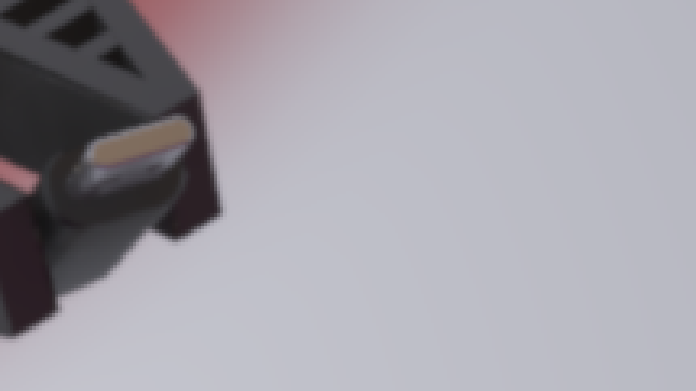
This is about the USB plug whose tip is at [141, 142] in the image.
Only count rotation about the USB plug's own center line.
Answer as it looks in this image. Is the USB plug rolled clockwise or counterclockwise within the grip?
Clockwise
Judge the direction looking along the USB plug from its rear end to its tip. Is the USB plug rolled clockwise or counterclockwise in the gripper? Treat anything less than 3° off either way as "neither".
Counterclockwise
